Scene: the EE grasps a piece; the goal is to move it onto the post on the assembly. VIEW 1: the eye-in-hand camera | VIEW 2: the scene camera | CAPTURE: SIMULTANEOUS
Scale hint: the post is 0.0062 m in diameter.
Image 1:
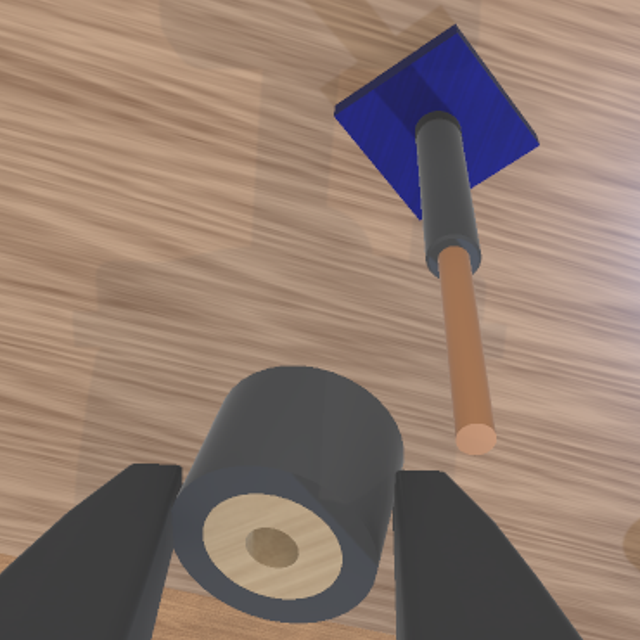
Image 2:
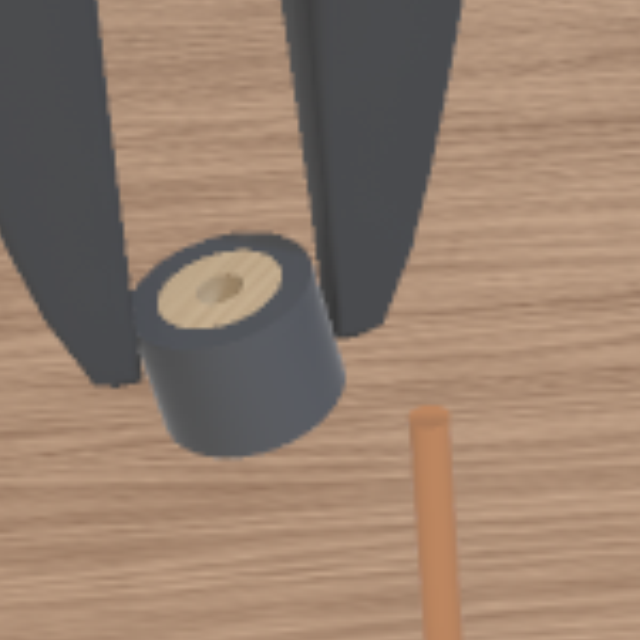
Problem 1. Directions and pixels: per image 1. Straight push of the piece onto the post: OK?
No. Swing the piece's tail end 11° right, pivoting on its leading end. Shift the piece 24.1 mm right and 6.4 mm to the far side. Then slide it straight on.
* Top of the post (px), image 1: (476, 439)
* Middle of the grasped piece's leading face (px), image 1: (311, 438)
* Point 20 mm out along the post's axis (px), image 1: (488, 541)
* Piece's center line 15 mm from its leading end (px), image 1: (283, 517)
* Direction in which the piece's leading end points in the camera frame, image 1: [0.18, -0.45, 0.87]
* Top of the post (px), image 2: (429, 416)
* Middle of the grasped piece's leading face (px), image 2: (256, 399)
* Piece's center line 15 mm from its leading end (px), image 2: (229, 318)
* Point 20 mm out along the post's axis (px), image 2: (421, 298)
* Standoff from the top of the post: 6.1 mm
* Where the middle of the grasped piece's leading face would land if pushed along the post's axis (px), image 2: (259, 435)
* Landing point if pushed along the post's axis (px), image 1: (313, 410)
